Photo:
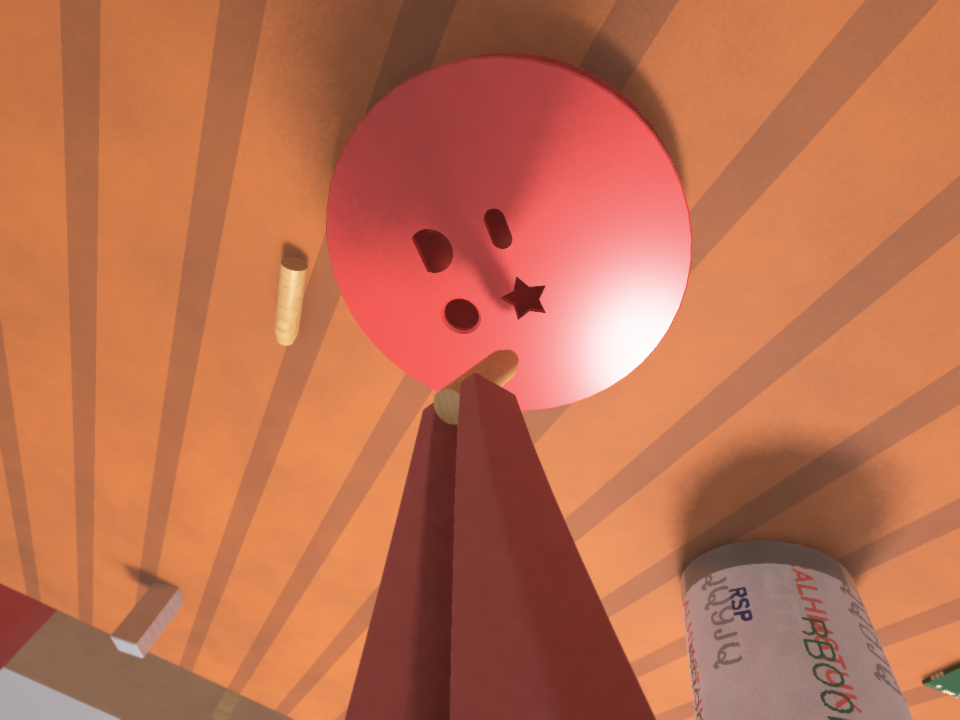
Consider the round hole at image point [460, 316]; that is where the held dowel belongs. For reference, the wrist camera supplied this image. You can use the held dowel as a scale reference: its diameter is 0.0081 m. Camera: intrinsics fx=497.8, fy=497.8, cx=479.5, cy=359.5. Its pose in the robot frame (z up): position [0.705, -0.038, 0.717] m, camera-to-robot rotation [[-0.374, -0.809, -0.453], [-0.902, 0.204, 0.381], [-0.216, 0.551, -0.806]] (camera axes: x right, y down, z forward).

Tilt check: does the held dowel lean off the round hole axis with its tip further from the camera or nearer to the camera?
Further
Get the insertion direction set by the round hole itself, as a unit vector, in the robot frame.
[0.00, 0.00, -1.00]
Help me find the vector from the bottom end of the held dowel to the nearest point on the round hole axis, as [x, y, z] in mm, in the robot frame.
[9.4, 14.1, 0.0]
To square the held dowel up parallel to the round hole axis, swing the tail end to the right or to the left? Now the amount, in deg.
17° right
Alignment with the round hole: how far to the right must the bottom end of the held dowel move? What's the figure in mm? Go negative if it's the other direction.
-16.8
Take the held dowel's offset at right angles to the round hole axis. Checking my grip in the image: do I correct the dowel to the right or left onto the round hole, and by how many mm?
Left, 16.8 mm
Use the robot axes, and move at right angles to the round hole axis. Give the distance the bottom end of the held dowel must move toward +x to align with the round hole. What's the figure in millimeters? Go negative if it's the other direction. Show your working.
Move to the right ≈ -16.8 mm, along [-0.66, -0.75, 0.00]
Move further from the camera ≈ 2.1 mm, along [-0.75, 0.66, 0.00]
x: -16.8 × -0.66 + 2.1 × -0.75 = 9.5 mm
Final answer: 9.5
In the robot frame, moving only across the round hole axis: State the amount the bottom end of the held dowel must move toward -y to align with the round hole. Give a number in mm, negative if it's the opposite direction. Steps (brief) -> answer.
Move to the right ≈ -16.8 mm, along [-0.66, -0.75, 0.00]
Move further from the camera ≈ 2.1 mm, along [-0.75, 0.66, 0.00]
y: -16.8 × -0.75 + 2.1 × 0.66 = 14.0 mm
Final answer: -14.0
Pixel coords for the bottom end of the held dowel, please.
(509, 359)
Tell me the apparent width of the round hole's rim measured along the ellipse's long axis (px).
36
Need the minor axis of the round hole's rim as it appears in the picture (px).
30
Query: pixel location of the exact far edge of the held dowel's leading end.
(505, 367)
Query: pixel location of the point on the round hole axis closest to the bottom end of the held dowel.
(447, 341)
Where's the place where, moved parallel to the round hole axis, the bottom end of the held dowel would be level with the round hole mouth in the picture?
(517, 332)
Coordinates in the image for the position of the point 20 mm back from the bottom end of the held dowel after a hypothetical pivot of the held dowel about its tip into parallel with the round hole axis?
(494, 407)
